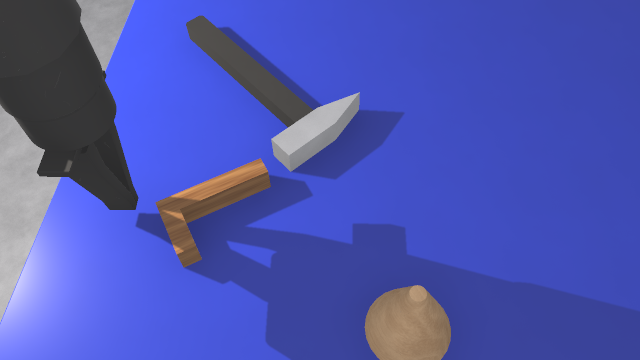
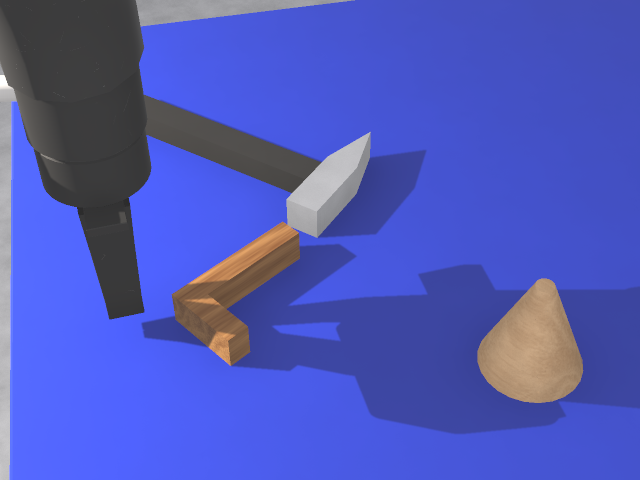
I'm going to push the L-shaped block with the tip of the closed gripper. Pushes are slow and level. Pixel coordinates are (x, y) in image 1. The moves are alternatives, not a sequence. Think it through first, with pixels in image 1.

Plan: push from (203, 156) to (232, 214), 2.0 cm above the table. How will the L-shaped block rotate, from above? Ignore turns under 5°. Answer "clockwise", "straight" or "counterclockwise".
Center of mass: (205, 206)
Looking along the push, its line passes 1.7 cm left of the center of mass.
Pushing on the left turns it clockwise.
Answer: clockwise

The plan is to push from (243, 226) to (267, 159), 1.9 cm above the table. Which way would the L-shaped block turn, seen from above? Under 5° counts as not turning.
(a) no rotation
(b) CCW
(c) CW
Center of mass: (205, 206)
Looking along the push, its line passes 4.1 cm right of the center of mass.
Pushing on the right turns it counterclockwise.
Answer: b

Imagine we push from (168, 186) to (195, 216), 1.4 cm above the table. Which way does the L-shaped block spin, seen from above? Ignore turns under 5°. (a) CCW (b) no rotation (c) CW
Center of mass: (205, 206)
Looking along the push, its line passes 1.3 cm right of the center of mass.
Pushing on the right turns it counterclockwise.
Answer: a

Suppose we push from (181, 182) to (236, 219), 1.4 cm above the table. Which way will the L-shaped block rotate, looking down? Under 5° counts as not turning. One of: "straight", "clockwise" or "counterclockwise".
Center of mass: (205, 206)
Looking along the push, its line passes 0.5 cm left of the center of mass.
Pushing on the left turns it clockwise.
Answer: clockwise

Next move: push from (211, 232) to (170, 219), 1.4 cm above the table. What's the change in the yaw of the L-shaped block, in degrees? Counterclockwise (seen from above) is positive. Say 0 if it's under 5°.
Center of mass: (205, 206)
Looking along the push, its line passes 2.2 cm left of the center of mass.
Pushing on the left turns it clockwise.
Answer: -31

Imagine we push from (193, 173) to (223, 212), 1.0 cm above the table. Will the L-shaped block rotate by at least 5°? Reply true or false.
Center of mass: (205, 206)
Looking along the push, its line passes 1.0 cm left of the center of mass.
Pushing on the left turns it clockwise.
Answer: true
